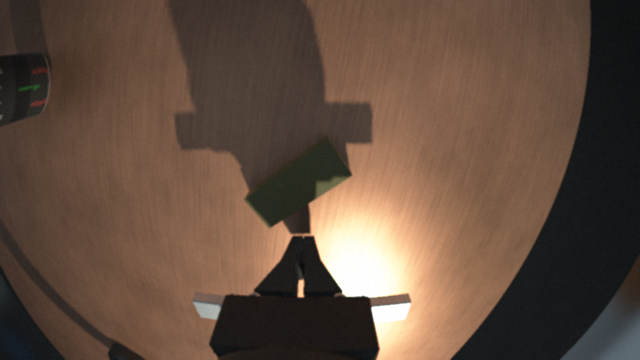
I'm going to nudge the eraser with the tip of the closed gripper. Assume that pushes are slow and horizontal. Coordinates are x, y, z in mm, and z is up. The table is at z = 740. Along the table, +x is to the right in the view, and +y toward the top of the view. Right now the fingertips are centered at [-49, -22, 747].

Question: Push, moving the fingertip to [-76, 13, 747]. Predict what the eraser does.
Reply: It slides, and turns clockwise by about 50° (seen from above).
